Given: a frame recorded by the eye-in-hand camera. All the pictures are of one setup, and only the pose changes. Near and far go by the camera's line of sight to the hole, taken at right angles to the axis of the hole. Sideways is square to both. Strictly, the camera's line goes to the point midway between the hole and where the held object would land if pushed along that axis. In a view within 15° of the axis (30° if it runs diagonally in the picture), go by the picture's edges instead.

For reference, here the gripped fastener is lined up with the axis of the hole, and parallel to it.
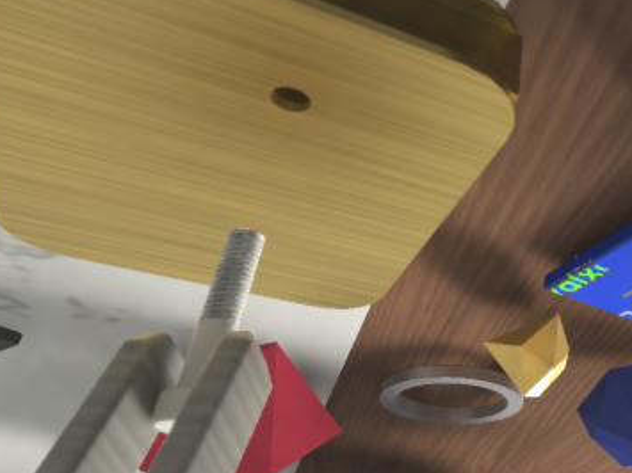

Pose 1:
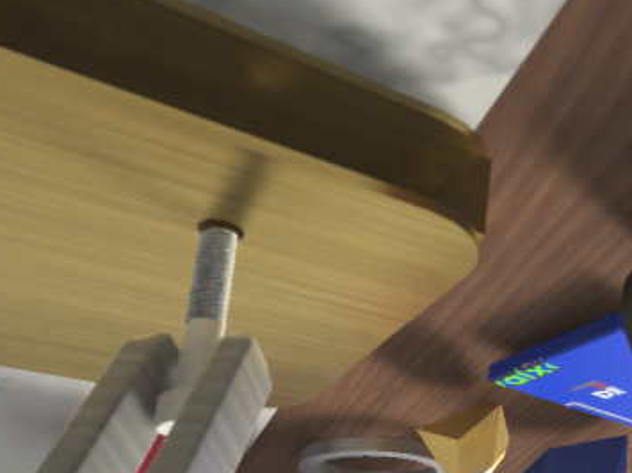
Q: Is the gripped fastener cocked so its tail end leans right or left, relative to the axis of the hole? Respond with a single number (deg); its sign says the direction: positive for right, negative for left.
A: +8
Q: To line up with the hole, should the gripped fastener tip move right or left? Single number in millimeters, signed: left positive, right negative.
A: 0.0
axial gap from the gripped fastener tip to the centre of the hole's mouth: 0.7 mm

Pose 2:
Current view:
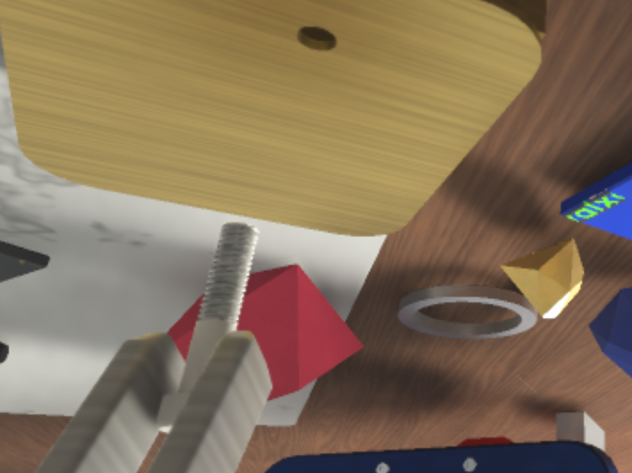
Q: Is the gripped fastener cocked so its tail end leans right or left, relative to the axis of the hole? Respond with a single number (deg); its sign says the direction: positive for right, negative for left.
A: 0
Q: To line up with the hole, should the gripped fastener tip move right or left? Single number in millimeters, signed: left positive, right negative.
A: -3.3
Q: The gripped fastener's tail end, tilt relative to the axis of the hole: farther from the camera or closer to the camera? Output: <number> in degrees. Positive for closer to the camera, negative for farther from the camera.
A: 0
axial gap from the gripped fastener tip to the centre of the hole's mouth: 27.5 mm

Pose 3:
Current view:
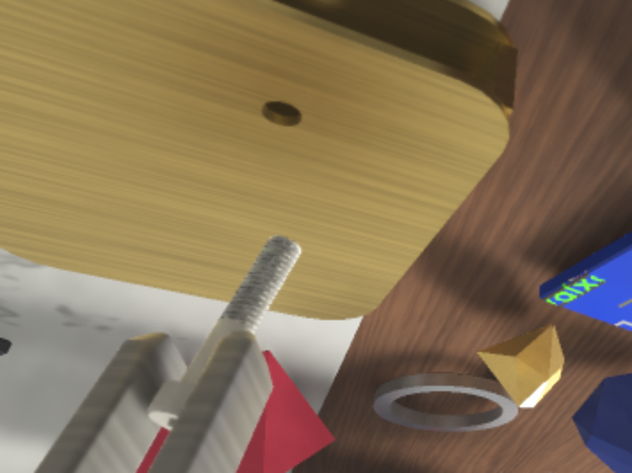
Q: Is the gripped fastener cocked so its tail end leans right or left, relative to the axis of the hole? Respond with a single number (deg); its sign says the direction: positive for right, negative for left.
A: -13
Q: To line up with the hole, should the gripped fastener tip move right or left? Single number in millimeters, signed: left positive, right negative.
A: +4.8
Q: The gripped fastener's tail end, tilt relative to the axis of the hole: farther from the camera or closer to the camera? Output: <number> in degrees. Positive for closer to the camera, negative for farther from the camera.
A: 0
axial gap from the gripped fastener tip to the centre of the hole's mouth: 19.2 mm

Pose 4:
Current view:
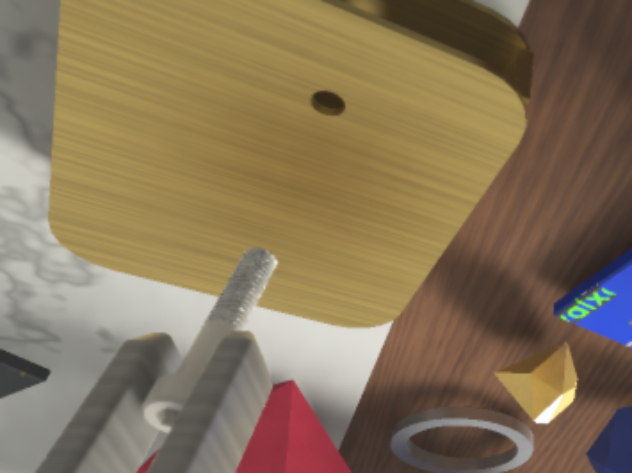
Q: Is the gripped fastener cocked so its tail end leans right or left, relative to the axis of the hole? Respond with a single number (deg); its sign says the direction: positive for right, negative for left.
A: -5
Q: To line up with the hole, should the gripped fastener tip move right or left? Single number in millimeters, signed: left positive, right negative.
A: -0.9
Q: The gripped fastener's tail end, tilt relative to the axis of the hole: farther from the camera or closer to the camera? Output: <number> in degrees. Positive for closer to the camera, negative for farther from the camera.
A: +9
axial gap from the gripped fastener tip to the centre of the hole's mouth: 30.2 mm
